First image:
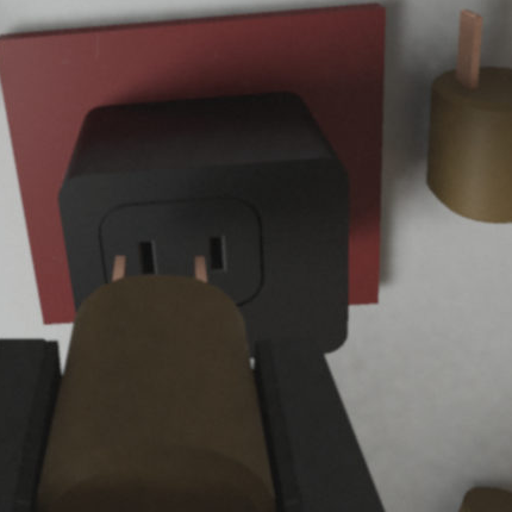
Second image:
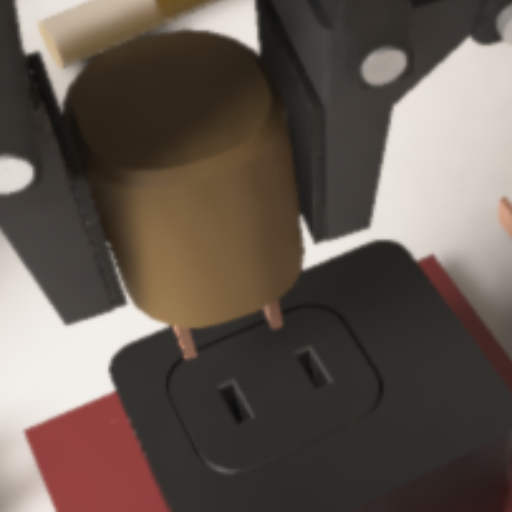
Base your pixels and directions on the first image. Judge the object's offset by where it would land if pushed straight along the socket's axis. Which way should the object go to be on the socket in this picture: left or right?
right

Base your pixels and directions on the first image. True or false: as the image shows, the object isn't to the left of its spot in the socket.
False

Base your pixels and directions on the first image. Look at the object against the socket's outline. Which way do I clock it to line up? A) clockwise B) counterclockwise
B

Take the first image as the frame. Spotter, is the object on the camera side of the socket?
Yes

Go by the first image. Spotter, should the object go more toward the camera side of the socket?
No

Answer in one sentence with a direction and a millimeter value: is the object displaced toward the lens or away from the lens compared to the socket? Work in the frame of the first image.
It is displaced 4.8 mm toward the lens.
